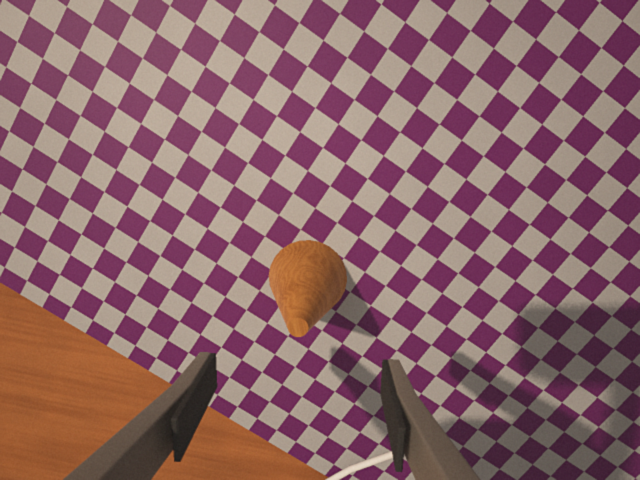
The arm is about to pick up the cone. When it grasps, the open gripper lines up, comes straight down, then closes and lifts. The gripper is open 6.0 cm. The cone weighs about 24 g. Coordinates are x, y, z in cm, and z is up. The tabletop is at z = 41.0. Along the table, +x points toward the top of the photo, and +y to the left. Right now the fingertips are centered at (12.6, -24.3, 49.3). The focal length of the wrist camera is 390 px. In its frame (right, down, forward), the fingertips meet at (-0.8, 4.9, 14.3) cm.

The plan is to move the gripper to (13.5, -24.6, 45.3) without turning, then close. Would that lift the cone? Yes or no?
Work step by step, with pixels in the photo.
Open fingertips: (247, 304) and (377, 308)
Their height above the table: 4.3 cm
Way in: clear.
The fingers overlap it by 2.1 cm from their tips.
Width at the pads: 1.9 cm
Once gripped, the pads press on it about 15° from head-on.
Weight: about 24 g
Center of mass: (305, 290), 0.1 cm horizontally from the middle of where it's gripped
The pads can hold that.
Answer: Yes

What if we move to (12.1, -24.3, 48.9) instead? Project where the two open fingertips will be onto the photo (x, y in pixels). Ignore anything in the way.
(220, 375) and (379, 381)

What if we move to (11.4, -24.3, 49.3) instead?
(218, 398) and (380, 405)

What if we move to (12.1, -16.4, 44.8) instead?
(83, 326) and (205, 330)
